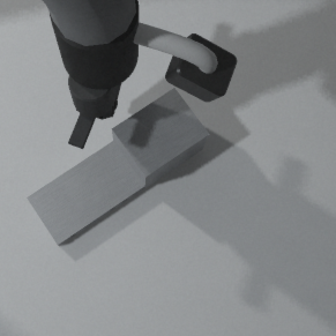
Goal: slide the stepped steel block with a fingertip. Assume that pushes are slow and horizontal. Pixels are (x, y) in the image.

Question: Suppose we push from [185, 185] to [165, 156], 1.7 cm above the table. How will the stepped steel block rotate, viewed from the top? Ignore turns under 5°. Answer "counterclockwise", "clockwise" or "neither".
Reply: counterclockwise
